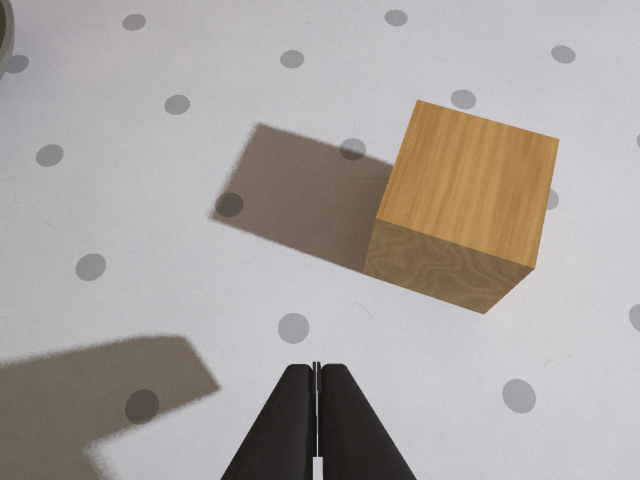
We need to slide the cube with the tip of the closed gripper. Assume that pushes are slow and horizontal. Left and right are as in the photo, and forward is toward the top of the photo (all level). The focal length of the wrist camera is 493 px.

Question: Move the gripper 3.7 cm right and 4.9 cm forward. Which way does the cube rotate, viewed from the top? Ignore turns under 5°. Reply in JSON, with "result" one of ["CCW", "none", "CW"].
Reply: {"result": "none"}

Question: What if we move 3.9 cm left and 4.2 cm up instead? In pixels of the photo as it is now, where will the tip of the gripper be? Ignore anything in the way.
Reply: (96, 359)

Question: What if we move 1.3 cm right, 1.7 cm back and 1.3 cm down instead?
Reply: (366, 465)

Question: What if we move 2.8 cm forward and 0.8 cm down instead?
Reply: (317, 294)

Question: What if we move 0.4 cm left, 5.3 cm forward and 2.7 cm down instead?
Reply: (305, 244)

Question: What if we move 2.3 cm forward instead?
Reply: (317, 305)
